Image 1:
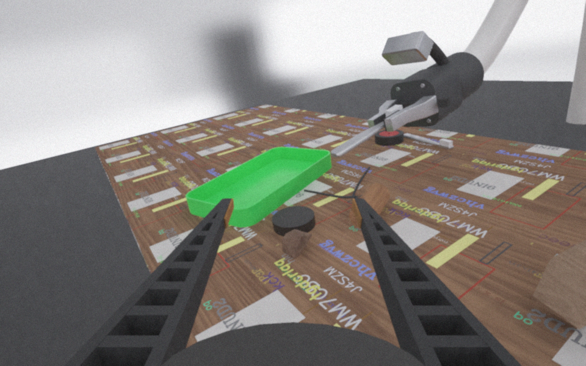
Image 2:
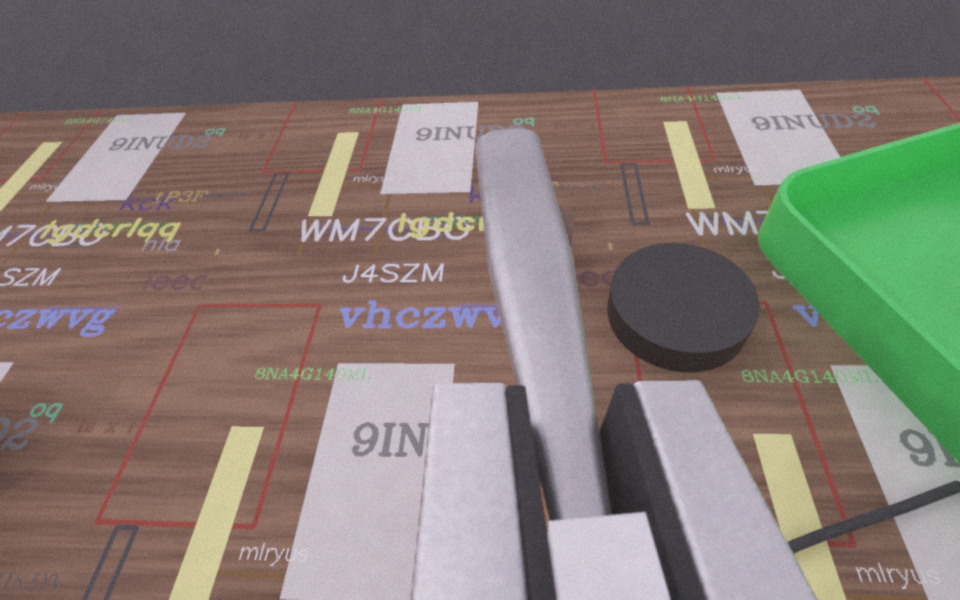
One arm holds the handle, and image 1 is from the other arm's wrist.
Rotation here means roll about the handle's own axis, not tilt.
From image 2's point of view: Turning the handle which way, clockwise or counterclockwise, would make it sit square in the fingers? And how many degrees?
Clockwise, 8 deg
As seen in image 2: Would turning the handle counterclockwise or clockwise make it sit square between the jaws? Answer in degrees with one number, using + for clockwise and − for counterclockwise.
8
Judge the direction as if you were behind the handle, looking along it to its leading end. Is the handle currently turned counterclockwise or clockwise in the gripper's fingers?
Counterclockwise
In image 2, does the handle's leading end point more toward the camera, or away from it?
Away
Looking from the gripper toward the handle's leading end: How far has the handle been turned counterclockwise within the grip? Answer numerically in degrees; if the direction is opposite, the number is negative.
8
